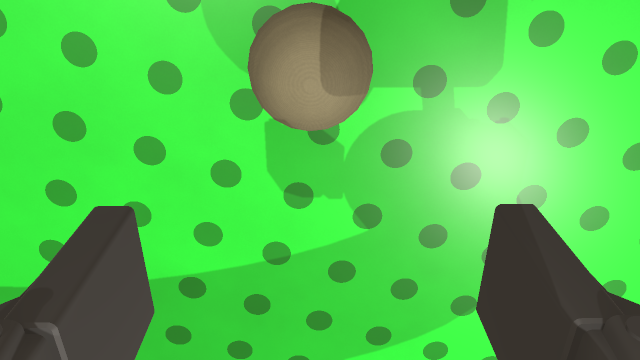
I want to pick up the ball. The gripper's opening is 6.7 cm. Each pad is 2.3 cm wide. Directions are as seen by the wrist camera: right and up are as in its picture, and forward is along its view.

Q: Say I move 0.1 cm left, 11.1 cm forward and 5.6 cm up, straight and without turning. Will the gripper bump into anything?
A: No

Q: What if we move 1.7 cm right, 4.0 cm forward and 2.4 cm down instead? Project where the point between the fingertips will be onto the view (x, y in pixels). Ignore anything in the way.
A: (376, 323)

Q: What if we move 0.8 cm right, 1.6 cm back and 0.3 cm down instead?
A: (363, 294)

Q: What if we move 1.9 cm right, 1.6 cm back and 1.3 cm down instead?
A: (430, 354)

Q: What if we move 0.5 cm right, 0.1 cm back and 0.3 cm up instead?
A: (340, 248)

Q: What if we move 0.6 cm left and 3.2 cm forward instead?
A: (294, 241)

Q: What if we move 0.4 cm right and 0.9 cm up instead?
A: (334, 215)
